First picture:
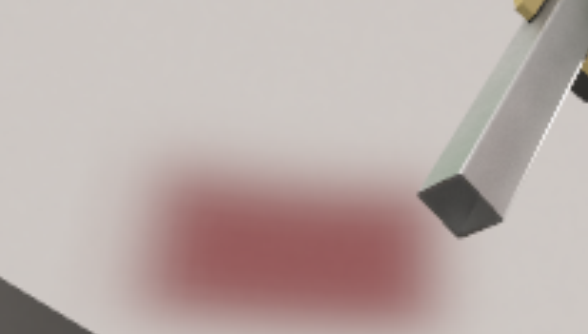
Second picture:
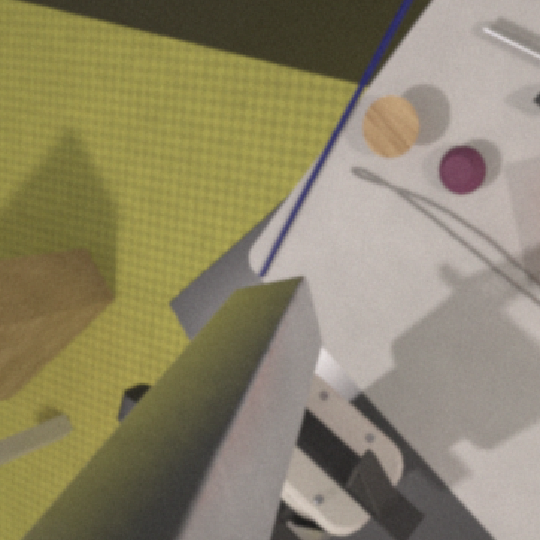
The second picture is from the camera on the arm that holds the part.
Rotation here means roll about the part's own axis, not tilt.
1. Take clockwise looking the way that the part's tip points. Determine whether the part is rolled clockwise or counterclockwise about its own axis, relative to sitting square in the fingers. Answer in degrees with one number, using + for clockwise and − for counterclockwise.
-12

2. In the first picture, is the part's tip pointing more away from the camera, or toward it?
Toward

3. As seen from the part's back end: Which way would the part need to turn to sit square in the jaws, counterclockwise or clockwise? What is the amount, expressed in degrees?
12 degrees clockwise

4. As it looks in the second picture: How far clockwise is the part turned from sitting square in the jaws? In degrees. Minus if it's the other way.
-12
